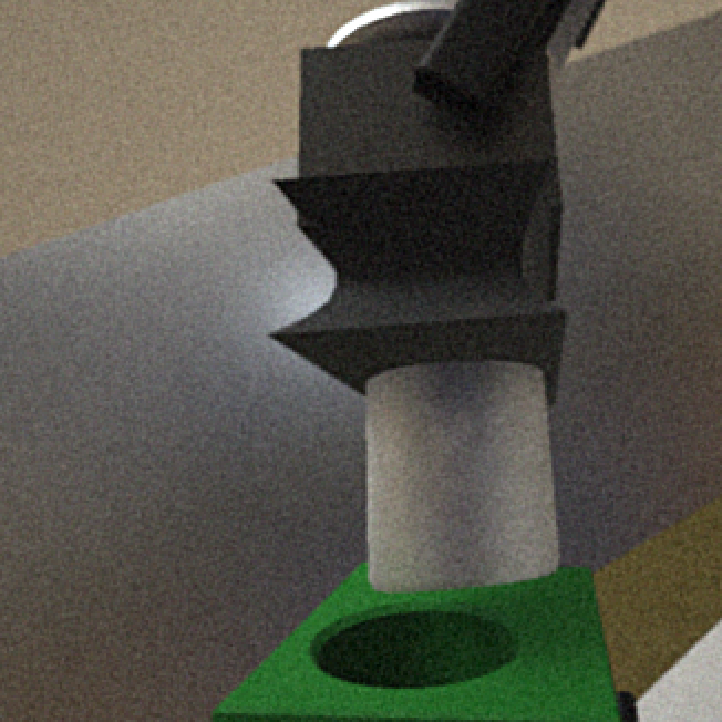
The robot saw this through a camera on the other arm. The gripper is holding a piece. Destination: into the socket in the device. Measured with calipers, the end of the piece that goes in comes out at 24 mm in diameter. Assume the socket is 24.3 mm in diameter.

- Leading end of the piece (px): [466, 578]
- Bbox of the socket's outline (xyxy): [317, 603, 517, 684]
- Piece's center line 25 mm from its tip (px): [456, 384]
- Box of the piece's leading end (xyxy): [374, 567, 554, 592]
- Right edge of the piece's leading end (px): [554, 569]
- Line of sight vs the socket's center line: 69°
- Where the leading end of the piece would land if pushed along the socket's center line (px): [464, 634]

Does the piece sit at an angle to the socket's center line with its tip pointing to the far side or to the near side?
Near side

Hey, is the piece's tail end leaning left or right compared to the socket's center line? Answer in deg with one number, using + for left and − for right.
4

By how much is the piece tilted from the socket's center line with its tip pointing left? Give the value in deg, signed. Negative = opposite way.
-4

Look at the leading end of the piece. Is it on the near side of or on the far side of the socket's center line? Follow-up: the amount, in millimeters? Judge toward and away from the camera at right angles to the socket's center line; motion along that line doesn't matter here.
0.4 mm to the far side
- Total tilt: 13°
